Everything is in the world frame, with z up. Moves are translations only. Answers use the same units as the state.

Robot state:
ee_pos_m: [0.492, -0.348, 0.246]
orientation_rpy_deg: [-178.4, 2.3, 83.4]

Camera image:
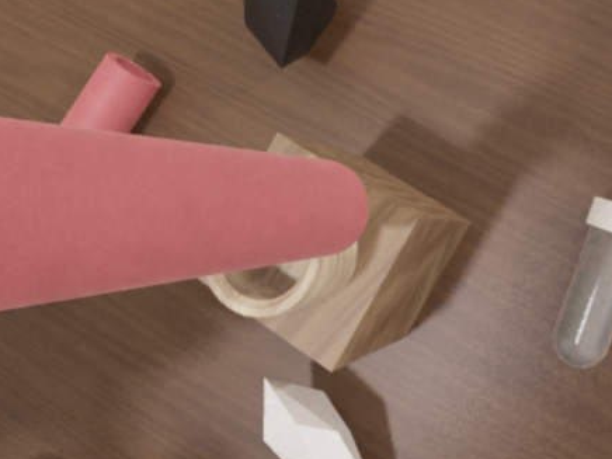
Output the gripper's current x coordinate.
0.492 m
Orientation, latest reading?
[-178.4, 2.3, 83.4]
